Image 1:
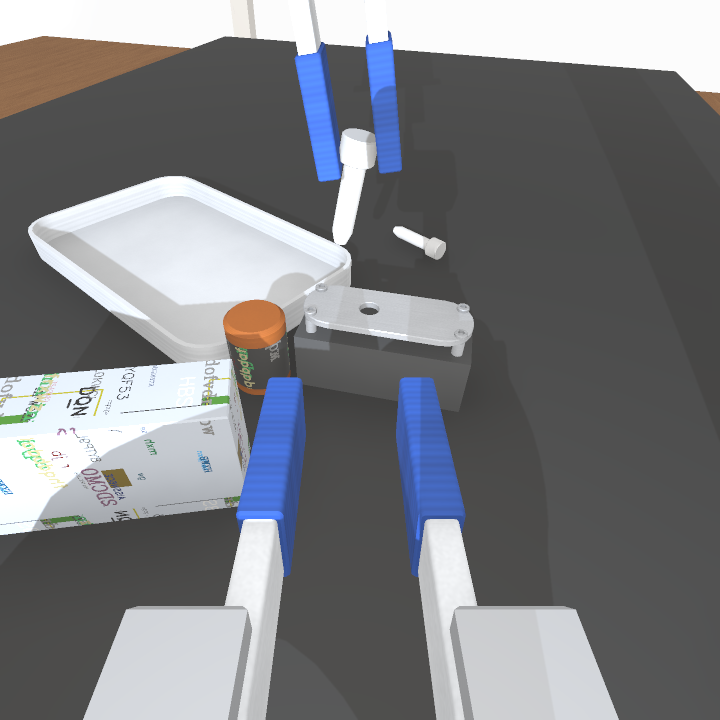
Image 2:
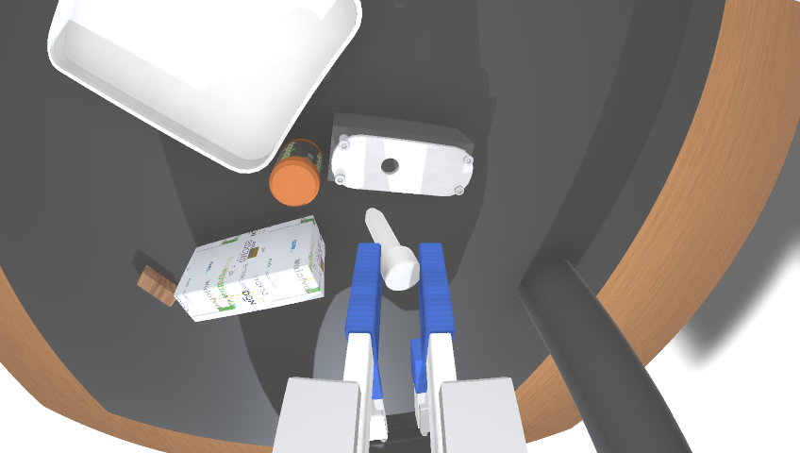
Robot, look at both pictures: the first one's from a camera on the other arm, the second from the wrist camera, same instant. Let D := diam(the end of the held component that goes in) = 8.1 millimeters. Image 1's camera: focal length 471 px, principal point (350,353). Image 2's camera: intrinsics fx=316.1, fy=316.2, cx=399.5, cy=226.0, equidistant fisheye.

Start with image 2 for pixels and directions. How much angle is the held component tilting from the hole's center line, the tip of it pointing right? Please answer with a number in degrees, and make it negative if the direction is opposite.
-9
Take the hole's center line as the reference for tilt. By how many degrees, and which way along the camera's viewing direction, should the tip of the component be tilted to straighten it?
2° away from the camera
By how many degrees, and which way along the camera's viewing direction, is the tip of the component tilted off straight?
2° toward the camera
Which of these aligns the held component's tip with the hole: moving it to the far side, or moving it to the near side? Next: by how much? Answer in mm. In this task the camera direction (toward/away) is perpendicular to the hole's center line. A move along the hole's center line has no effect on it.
2.2 mm to the near side
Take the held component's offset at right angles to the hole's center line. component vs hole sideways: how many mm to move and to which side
14.1 mm, right
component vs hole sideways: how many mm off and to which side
14.1 mm, left
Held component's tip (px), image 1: (340,241)
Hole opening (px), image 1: (369,308)
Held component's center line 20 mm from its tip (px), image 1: (349,195)
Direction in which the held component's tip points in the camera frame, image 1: [-0.19, 0.71, 0.68]
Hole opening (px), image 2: (390,166)
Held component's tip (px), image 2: (371,213)
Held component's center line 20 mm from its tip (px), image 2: (385,239)
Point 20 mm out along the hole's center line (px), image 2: (396,183)
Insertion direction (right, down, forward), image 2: [-0.17, -0.56, 0.81]
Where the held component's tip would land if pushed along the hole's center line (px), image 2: (365,176)
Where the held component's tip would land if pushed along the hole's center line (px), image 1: (339,313)
